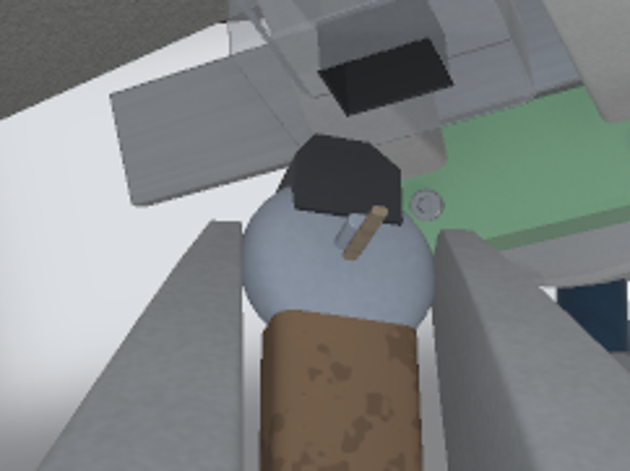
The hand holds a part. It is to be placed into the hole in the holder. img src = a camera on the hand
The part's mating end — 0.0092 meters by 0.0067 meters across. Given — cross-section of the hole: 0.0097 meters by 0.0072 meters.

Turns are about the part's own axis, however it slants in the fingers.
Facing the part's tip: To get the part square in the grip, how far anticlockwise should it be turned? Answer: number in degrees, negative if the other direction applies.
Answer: -12
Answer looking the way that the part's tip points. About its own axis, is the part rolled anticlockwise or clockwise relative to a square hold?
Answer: Clockwise
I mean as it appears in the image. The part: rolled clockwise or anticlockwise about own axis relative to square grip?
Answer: Clockwise
